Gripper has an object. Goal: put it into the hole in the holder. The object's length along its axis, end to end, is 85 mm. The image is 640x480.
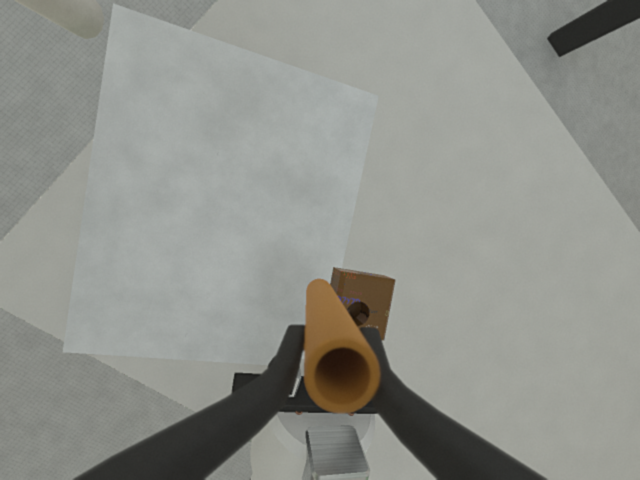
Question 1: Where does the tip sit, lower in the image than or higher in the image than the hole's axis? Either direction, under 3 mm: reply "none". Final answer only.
higher

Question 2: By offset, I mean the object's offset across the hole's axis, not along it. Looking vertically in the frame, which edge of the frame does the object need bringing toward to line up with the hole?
The bottom edge

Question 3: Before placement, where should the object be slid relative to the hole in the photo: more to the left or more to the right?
It should be slid more to the right.

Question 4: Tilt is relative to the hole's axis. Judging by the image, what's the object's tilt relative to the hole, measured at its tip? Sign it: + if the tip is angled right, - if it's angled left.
11°

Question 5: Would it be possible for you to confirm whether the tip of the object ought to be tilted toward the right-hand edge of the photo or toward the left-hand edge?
It ought to be tilted toward the left-hand edge.

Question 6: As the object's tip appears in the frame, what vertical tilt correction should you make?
Tip tilted up

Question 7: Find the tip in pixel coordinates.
(319, 291)

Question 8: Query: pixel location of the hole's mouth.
(357, 313)

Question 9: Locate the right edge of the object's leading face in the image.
(332, 291)

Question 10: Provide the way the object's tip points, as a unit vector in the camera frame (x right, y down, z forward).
[-0.05, 0.03, 1.00]
